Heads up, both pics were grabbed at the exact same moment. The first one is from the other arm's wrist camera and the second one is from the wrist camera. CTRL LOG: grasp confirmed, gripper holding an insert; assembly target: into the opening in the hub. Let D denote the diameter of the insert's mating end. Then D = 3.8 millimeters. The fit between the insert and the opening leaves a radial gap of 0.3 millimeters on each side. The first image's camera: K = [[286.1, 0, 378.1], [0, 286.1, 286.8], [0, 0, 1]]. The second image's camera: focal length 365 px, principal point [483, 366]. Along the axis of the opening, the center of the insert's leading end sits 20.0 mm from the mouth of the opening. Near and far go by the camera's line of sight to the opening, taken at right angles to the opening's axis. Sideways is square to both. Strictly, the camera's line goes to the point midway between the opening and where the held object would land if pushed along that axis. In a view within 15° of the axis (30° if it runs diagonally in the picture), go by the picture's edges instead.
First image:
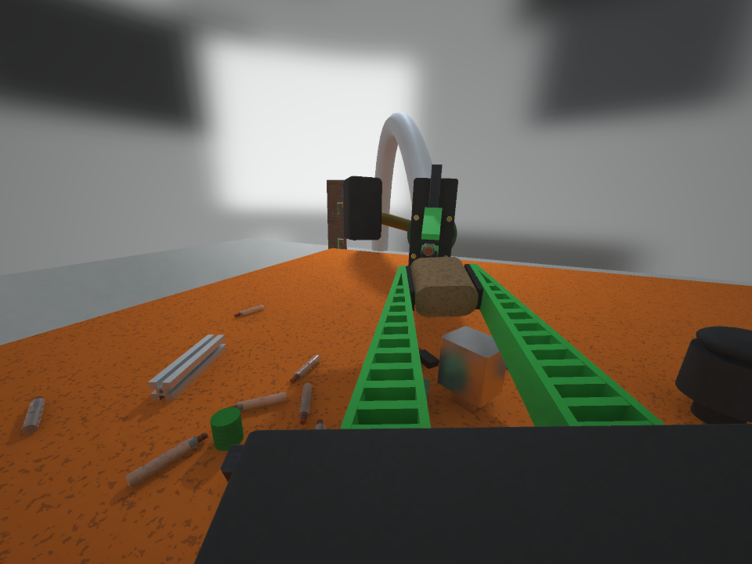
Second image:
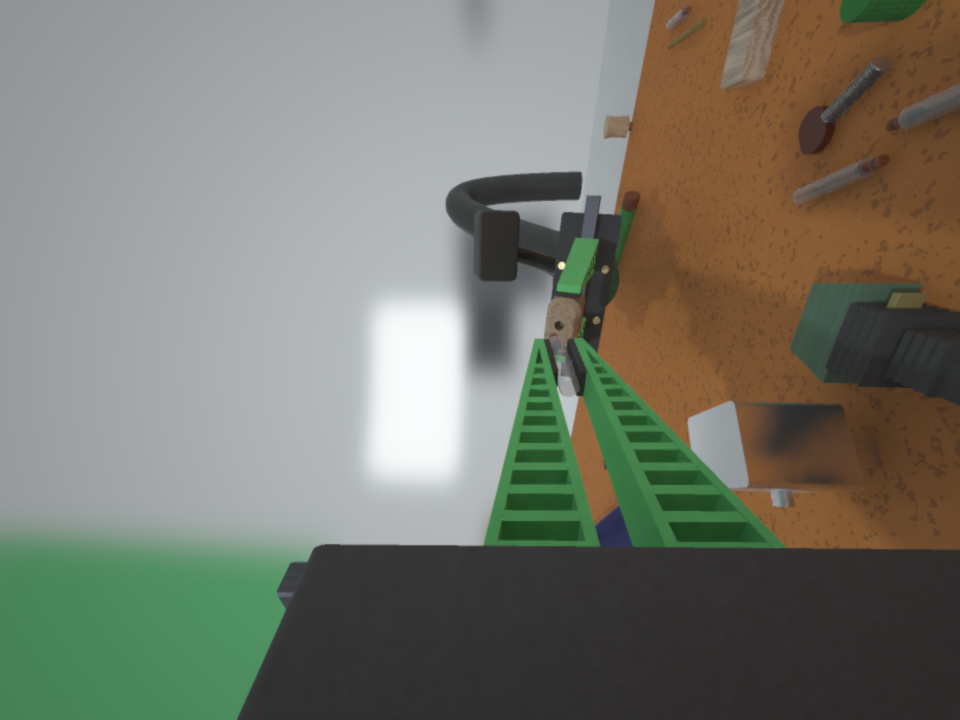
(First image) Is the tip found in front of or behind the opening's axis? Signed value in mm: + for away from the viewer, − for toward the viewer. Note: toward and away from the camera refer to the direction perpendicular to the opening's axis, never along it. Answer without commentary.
0.0
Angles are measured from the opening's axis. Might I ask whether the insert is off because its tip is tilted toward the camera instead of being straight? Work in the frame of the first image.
Yes
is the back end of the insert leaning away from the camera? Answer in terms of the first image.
yes
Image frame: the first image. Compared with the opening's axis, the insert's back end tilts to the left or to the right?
right
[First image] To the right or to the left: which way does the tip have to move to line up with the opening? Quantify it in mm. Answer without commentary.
0.4 mm right
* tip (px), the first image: [428, 251]
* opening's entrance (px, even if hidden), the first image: [434, 267]
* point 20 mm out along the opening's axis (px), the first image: [429, 251]
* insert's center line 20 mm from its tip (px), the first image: [429, 247]
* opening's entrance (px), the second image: [559, 325]
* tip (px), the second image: [553, 336]
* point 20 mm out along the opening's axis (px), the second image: [552, 337]
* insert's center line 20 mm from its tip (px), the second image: [561, 362]
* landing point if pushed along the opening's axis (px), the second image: [559, 324]
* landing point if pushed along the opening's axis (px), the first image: [433, 267]
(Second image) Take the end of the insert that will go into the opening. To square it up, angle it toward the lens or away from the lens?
Away from the lens
